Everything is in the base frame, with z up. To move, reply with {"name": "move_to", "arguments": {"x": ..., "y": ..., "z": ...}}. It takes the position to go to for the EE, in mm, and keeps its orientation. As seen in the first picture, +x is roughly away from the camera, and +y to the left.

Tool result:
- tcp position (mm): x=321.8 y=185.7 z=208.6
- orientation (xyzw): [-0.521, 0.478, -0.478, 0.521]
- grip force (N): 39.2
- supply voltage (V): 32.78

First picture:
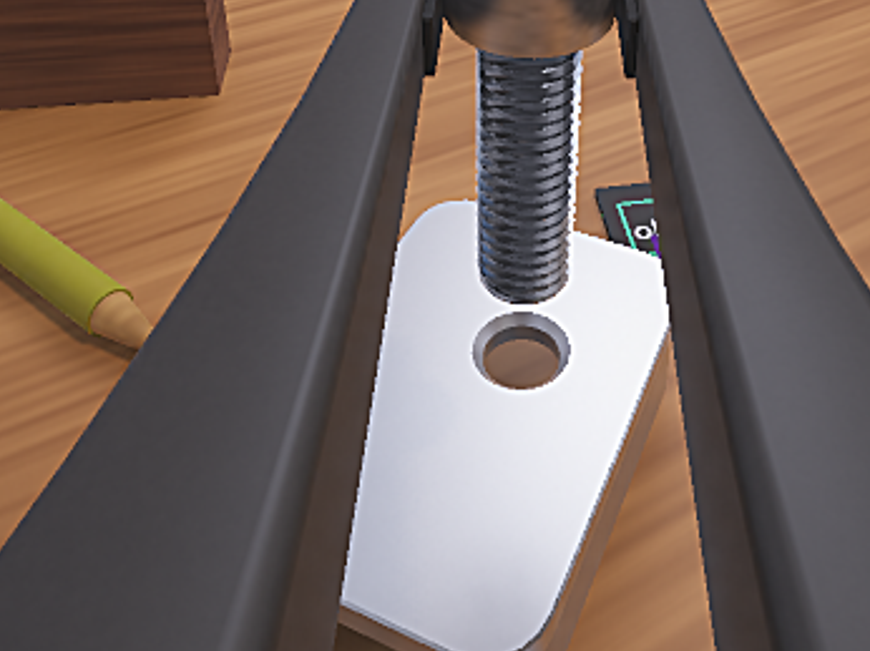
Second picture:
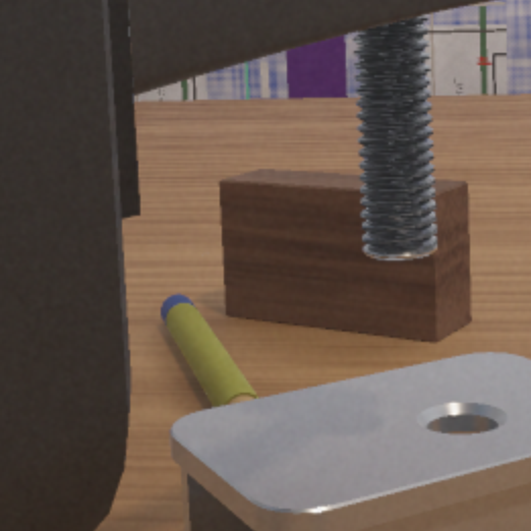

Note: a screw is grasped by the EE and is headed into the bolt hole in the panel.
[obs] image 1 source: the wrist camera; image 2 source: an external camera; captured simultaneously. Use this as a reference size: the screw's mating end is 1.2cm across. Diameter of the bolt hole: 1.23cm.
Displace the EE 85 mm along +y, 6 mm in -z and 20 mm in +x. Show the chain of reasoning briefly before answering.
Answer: Now at x=321.8 y=185.7 z=208.6
Move by x=20.0 y=85.0 z=-6.0
x: 321.8 + 20.0 = 341.8
y: 185.7 + 85.0 = 270.7
z: 208.6 - 6.0 = 202.6
=> {"name": "move_to", "arguments": {"x": 341.8, "y": 270.7, "z": 202.6}}
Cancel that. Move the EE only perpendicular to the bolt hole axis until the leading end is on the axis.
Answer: {"name": "move_to", "arguments": {"x": 338.2, "y": 187.6, "z": 208.6}}
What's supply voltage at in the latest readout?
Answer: 32.78 V
